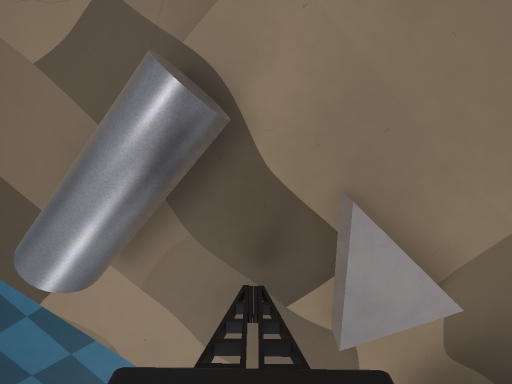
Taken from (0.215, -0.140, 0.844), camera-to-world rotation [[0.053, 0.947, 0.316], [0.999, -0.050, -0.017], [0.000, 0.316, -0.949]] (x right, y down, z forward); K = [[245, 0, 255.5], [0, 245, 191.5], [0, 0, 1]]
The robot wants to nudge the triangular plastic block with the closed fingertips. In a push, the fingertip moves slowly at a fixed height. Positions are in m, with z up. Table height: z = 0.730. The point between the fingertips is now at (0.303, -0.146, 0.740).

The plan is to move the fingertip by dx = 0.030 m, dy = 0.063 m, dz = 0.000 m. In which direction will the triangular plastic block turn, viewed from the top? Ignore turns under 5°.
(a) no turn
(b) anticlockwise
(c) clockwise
b

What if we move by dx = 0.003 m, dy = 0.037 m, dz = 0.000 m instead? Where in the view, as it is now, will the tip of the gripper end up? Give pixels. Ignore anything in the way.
(325, 291)
